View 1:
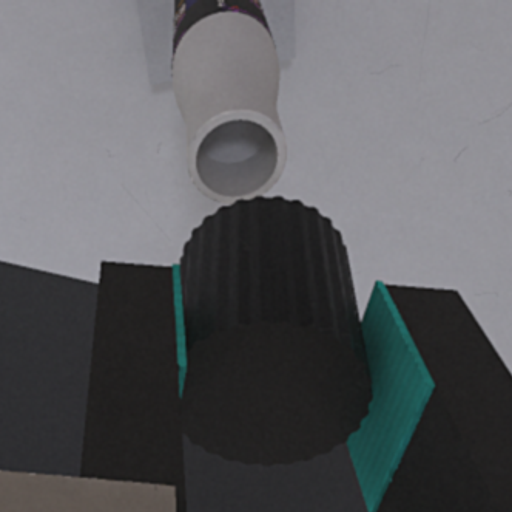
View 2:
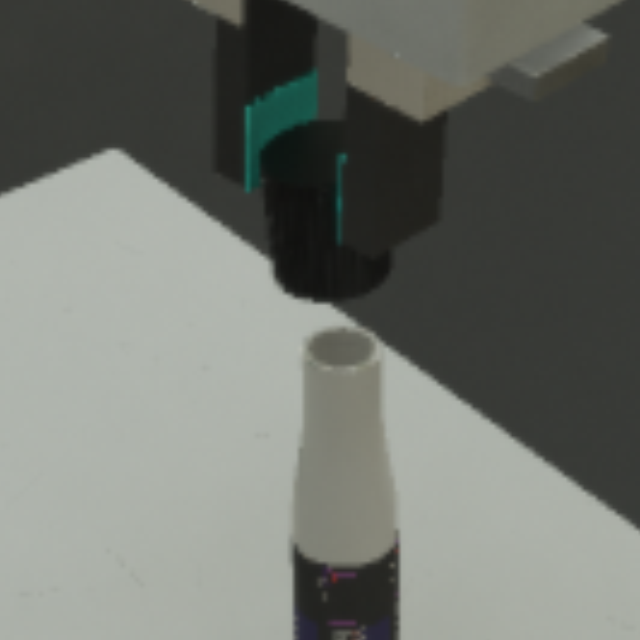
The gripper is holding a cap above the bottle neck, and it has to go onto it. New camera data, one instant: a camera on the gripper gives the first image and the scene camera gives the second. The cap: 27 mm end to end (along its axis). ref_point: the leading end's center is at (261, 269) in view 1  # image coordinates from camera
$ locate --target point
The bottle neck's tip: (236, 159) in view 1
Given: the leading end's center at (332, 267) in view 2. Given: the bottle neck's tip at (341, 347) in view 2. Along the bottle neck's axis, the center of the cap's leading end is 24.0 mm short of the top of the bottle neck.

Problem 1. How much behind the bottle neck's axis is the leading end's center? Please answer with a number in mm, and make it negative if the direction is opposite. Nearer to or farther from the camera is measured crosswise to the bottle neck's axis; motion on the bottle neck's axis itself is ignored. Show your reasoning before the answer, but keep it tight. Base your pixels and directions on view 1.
View 1: leading end at (261, 269), bottle neck at (236, 159)
View 2: leading end at (332, 267), bottle neck at (341, 347)
Let g be the gap along the axis, d the offset away from view 1's camera, and s the offset to the right in view 1
s ≈ 1.3 mm
In view 1 it looks 15.6 mm out along the axis: 0.41 g + 0.91 d - 0.01 s = 15.6
In view 2 it looks 15.5 mm out along the axis: 0.81 g - 0.54 d - 0.25 s = 15.5
Solving: g = 23.8 mm, d = 6.4 mm
=> 6.4
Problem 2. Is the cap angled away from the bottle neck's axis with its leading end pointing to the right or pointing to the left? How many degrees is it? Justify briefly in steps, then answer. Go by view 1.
Leading end at (261, 269)
20 mm back along its center line: (264, 361)
If it were straight, that would be at (275, 356)
The difference has a component of 11.4 px to the left
At about 8.39 px/mm, that's 11.4 / 8.39 = 1.4 mm
Its rear end leans asin(1.4 / 20) = 4° that way, so its leading end points to the right
=> 4° right
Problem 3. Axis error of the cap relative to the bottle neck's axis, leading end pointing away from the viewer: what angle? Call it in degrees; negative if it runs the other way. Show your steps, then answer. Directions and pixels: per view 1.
If it were straight, the cap would be seen about 32° from end-on
It's seen about 34° from end-on
Its rear end leans 34 - 32 = 2° away from the viewer, so its leading end points toward the viewer
=> -2
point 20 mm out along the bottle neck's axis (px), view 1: (244, 217)
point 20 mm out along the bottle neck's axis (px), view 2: (340, 265)
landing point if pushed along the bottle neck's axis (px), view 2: (334, 367)
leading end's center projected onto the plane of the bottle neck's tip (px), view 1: (249, 193)
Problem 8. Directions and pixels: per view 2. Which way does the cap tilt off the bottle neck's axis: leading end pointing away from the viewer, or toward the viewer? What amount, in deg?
0°
